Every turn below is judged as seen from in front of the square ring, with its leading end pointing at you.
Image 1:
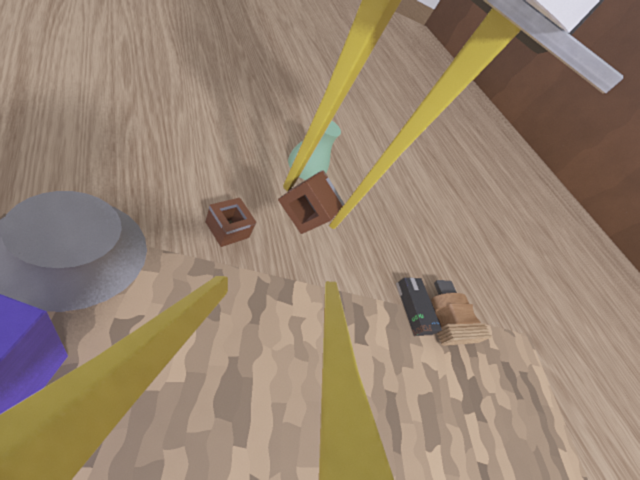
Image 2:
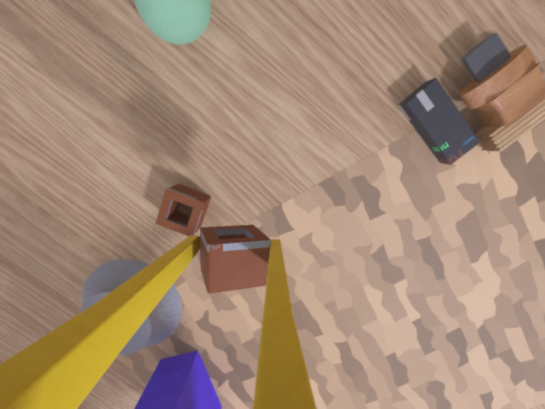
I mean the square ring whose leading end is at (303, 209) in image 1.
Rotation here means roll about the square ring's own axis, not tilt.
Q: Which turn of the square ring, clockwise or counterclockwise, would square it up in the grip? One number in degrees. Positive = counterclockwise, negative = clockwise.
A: 22
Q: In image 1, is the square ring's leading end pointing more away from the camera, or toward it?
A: toward
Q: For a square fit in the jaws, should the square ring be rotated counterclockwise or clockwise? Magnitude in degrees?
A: counterclockwise, 22°
